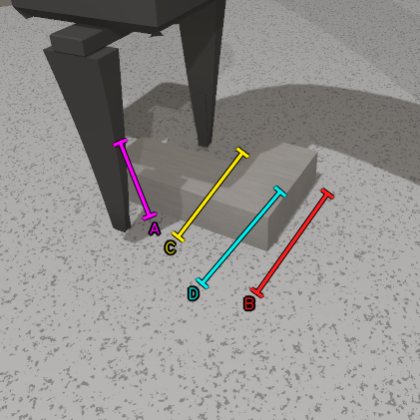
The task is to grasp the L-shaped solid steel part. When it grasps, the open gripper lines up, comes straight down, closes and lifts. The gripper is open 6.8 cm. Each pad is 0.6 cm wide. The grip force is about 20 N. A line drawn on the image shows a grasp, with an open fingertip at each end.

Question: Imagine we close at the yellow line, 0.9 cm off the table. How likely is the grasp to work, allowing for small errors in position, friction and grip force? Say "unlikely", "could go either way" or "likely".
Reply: likely
